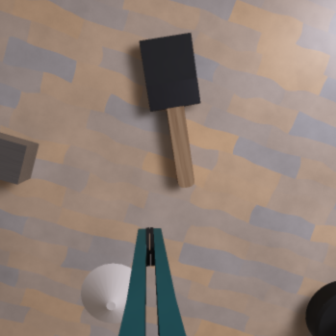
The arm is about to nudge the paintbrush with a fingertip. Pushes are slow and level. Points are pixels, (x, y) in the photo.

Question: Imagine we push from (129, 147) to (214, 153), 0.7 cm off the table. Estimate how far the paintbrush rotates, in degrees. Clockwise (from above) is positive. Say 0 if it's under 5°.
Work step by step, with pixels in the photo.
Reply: In the photo, it goes mostly right.
The center of mass is at (173, 100).
The push's line passes below the center of mass.
Pushing right, below the center of mass, turns it counterclockwise.
Answer: -30
